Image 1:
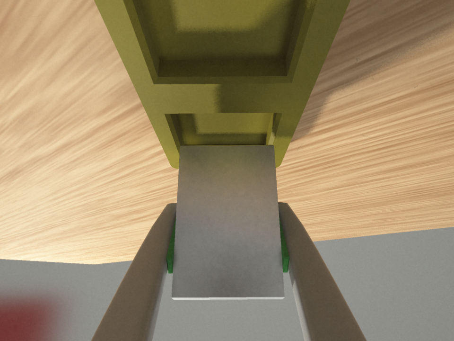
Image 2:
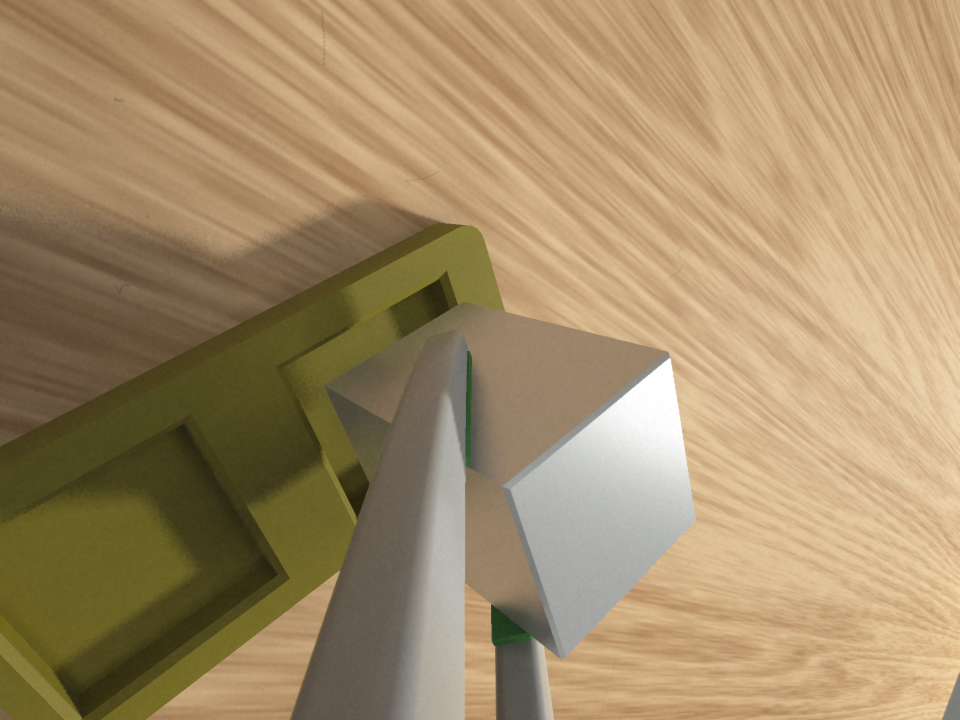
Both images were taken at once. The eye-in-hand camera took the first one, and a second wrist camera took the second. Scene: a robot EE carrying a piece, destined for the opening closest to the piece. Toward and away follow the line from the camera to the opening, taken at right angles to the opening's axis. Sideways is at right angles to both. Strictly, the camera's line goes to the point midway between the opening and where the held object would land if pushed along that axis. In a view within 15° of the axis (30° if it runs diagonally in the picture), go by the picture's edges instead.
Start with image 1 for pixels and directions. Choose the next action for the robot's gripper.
It's lined up and straight, so slide it straight in.
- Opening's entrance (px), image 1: [224, 140]
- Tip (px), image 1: [227, 162]
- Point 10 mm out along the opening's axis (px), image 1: [224, 156]
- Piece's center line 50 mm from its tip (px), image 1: [227, 257]
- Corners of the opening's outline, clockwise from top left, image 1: [169, 115], [277, 115], [265, 158], [183, 159]
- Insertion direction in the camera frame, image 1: [-0.01, -0.93, 0.36]
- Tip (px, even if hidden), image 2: [423, 410]
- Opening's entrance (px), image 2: [401, 399]
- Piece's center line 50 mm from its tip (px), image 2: [552, 474]
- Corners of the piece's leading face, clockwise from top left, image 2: [326, 385], [460, 305], [501, 430], [387, 515]
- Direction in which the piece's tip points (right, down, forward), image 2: [-0.62, -0.22, 0.76]
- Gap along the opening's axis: 14.1 mm
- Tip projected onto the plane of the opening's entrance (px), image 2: [396, 397]
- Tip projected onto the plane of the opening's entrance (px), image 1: [227, 139]

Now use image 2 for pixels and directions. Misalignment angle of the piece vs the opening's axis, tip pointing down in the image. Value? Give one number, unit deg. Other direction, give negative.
0

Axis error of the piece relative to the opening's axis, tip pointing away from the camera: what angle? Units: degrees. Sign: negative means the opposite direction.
0

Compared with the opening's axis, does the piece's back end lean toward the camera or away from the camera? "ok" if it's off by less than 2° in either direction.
ok
